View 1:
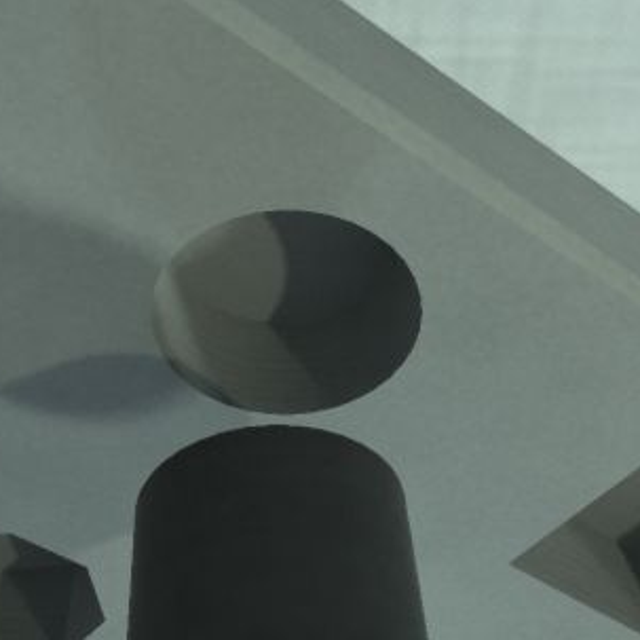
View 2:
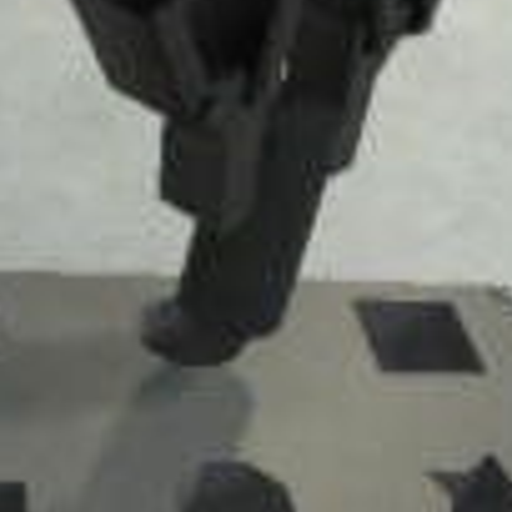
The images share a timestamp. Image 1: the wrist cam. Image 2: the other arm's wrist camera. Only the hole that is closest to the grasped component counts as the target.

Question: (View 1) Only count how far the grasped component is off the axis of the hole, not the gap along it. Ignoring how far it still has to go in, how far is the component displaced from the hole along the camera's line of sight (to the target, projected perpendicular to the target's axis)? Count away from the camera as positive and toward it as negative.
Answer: +10 mm
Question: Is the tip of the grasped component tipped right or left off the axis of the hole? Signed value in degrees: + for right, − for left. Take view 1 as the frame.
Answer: -2
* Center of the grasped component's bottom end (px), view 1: [270, 515]
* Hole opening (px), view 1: [286, 318]
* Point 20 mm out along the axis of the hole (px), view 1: [289, 494]
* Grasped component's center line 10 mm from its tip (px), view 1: [276, 622]
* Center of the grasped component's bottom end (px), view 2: [230, 304]
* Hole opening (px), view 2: [190, 331]
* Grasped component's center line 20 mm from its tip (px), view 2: [253, 226]
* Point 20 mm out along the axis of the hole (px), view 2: [205, 257]
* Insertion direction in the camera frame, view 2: [-0.04, 0.79, 0.62]
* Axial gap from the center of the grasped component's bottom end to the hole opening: 14 mm
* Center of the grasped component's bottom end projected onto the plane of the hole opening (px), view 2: [218, 356]
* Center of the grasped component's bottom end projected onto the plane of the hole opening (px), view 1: [270, 395]
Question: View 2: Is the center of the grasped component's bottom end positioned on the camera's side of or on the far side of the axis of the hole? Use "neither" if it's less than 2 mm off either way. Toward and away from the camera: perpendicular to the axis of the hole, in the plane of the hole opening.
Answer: Camera's side
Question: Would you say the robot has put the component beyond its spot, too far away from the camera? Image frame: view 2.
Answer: No
